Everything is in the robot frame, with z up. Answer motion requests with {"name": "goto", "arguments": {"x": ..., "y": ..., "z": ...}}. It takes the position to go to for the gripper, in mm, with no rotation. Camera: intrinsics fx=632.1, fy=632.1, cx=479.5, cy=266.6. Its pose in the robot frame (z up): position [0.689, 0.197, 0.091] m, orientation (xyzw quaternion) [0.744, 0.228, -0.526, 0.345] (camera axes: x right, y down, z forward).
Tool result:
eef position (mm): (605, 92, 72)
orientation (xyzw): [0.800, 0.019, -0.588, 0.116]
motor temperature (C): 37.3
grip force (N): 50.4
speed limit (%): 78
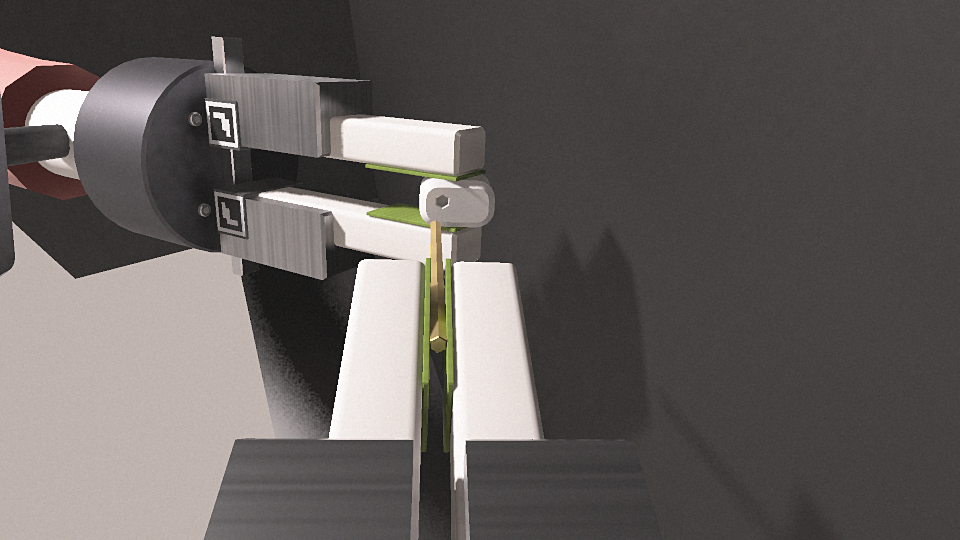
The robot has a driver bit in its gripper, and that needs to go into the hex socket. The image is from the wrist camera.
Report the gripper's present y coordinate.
92 mm

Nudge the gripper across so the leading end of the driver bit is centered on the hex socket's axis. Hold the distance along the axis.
{"name": "goto", "arguments": {"x": 603, "y": 97, "z": 69}}

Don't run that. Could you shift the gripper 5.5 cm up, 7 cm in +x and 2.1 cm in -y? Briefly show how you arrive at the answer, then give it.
Now at (605, 92, 72)
Move by (70, -21, 55)
x: 605 + 70 = 675
y: 92 - 21 = 71
z: 72 + 55 = 127
Answer: {"name": "goto", "arguments": {"x": 675, "y": 71, "z": 127}}
